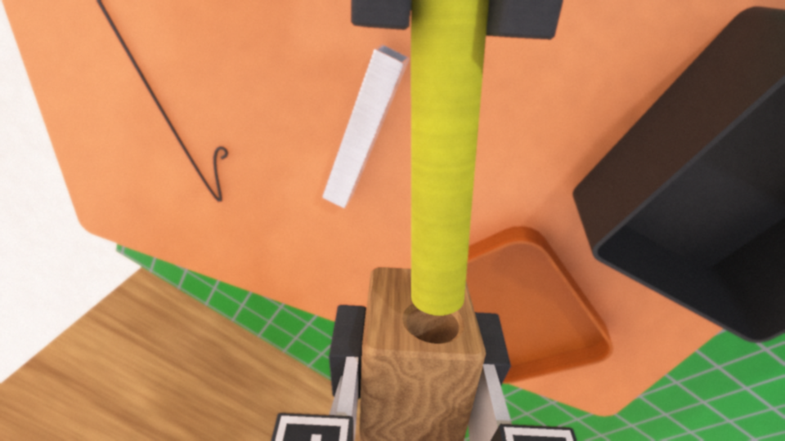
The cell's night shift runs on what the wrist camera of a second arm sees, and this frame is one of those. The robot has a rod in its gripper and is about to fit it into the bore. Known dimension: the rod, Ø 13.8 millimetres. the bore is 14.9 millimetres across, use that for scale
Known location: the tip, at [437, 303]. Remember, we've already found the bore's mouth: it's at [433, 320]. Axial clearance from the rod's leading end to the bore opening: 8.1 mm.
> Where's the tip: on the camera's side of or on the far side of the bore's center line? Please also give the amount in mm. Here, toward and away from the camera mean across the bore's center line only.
2.2 mm to the camera's side

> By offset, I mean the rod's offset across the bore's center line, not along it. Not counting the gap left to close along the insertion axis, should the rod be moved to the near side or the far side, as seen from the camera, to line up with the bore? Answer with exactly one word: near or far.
far

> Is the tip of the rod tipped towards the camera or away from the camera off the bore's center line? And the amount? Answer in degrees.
1.4° away

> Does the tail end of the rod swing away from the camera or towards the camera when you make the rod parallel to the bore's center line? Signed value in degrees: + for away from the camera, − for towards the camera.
1.4

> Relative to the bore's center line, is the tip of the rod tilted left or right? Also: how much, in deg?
4.9° right

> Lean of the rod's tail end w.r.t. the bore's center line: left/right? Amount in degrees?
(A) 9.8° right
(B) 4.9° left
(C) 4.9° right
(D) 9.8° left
B

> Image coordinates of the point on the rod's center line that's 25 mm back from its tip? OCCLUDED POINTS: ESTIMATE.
[440, 219]

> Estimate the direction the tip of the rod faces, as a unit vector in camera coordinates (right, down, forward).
[0.02, 0.89, 0.46]

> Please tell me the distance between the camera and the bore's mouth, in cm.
10.8 cm

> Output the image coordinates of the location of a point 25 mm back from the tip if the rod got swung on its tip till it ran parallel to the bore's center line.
[450, 219]

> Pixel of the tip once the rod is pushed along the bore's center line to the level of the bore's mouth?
[433, 326]

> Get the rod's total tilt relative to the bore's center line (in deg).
5.1
